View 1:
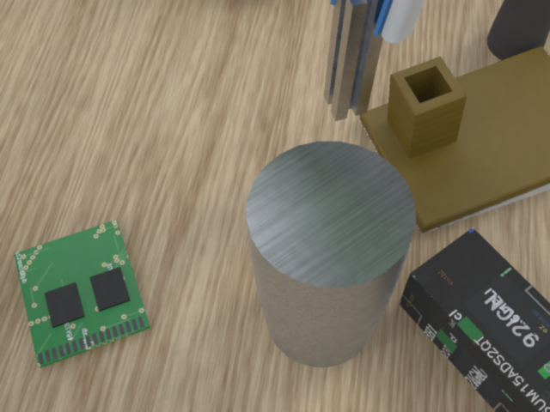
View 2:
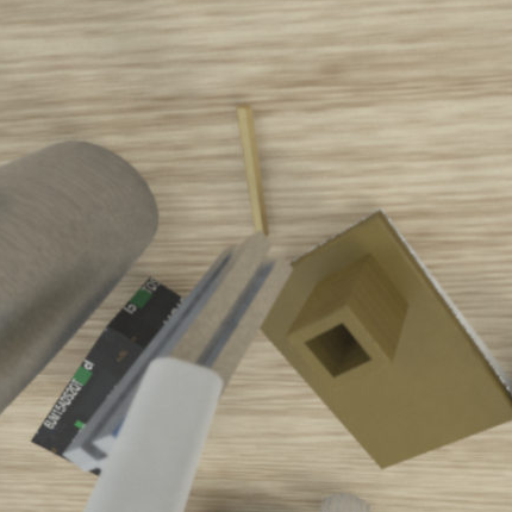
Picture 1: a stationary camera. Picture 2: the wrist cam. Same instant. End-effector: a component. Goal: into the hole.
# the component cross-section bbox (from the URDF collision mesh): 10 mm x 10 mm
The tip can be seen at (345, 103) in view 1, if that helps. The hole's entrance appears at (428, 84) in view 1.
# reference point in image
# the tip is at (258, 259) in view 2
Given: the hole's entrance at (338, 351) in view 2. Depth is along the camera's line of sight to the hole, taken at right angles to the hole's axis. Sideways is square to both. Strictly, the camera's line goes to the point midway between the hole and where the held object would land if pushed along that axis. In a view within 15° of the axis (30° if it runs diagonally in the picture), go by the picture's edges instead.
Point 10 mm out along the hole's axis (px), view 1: (431, 62)
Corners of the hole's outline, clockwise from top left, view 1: (403, 77), (436, 65), (452, 91), (419, 103)
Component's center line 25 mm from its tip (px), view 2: (200, 345)
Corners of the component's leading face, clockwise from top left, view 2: (223, 250), (260, 229), (293, 269), (256, 287)
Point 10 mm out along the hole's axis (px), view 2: (325, 380)
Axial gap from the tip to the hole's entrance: 3.4 mm
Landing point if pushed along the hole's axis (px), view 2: (264, 251)
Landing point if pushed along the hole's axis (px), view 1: (345, 110)
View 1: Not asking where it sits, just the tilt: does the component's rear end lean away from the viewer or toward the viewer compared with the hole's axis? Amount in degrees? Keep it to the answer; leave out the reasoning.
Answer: Toward, 1 degree
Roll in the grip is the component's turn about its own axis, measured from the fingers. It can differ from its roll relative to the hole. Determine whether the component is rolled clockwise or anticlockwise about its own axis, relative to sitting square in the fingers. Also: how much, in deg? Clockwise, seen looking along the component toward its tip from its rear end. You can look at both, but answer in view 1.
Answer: Clockwise, 28 degrees
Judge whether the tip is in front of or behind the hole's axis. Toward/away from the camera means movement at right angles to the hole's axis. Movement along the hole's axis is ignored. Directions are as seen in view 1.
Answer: In front
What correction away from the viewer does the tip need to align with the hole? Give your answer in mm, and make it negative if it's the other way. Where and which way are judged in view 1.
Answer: 11.1
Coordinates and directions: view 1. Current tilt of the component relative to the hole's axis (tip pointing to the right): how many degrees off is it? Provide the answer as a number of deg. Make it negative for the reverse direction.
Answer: -6
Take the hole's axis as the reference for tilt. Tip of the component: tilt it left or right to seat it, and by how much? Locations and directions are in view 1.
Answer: Right by 6°
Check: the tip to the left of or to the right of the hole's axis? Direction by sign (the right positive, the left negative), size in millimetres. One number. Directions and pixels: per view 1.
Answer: -24.4
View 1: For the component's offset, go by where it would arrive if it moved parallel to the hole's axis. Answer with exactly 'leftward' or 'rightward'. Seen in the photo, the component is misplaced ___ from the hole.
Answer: leftward
